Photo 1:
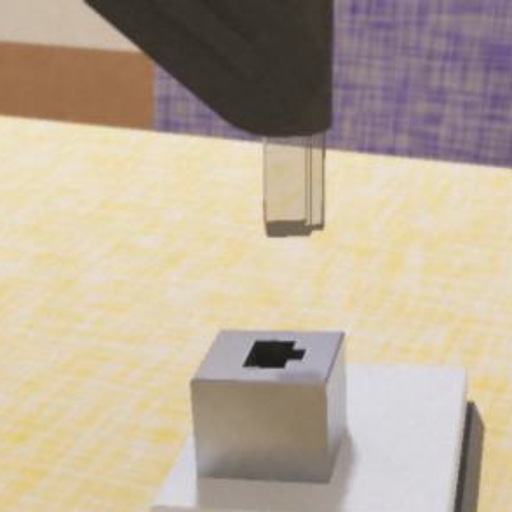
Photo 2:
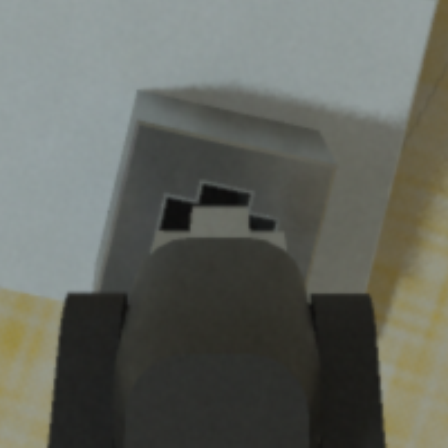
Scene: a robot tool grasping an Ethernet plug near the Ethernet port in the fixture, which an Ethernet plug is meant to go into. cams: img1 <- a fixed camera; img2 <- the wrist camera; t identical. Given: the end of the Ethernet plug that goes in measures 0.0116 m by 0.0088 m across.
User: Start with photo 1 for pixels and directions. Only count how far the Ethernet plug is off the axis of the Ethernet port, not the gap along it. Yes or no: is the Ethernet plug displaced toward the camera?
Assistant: No
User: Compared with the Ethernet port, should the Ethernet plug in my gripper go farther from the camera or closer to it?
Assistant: It should go closer to the camera.
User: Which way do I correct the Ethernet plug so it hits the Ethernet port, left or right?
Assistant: left
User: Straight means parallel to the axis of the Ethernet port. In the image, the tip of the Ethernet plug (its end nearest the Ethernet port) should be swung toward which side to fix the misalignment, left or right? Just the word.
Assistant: right
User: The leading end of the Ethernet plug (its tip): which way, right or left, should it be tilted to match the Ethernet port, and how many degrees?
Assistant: Right, 2.3°
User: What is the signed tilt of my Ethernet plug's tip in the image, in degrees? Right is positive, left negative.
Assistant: -2.3°
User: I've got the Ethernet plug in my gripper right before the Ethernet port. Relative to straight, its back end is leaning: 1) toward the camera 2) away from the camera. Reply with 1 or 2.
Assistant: 2
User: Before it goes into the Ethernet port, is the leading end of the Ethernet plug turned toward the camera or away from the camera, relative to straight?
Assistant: toward
